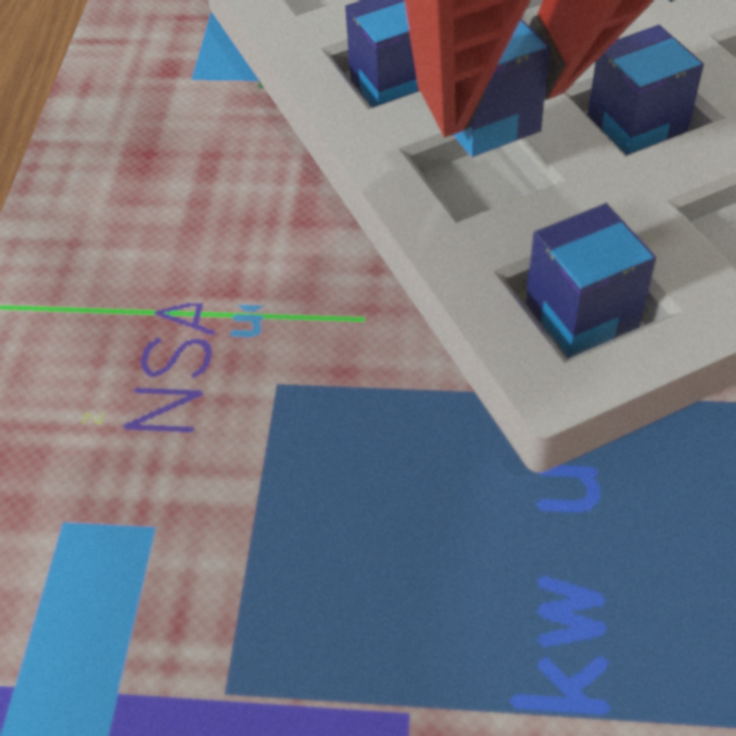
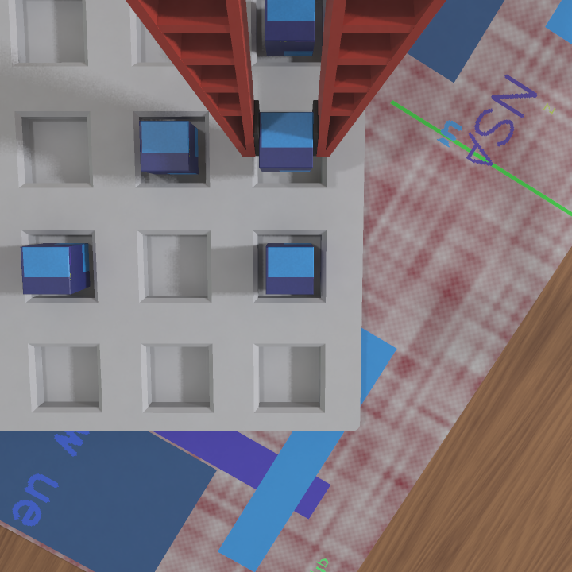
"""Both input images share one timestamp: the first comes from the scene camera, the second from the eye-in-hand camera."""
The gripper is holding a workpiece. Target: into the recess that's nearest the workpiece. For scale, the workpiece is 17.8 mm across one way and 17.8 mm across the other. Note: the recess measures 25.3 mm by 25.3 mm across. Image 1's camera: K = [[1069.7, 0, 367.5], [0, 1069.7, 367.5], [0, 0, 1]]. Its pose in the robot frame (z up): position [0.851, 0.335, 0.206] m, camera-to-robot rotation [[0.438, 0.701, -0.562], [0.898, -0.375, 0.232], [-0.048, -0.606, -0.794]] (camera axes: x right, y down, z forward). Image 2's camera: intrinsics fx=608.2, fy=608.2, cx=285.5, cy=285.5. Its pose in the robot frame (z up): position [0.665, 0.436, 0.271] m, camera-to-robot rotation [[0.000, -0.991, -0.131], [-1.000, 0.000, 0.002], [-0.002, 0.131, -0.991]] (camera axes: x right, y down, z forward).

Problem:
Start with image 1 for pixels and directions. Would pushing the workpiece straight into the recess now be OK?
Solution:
Yes. It's lined up and straight, so guide it straight in.
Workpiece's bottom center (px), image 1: (487, 122)
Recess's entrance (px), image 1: (480, 164)
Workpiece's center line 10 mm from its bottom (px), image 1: (488, 87)
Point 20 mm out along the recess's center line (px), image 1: (483, 95)
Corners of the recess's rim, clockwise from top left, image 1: (408, 150), (499, 116), (554, 178), (459, 215)
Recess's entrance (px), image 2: (289, 149)
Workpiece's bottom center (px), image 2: (285, 146)
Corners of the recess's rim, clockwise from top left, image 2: (256, 115), (322, 115), (322, 182), (256, 182)
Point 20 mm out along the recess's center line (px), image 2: (289, 144)
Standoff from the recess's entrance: 11.8 mm
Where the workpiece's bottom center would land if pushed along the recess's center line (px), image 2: (286, 149)
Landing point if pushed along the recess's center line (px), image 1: (485, 162)
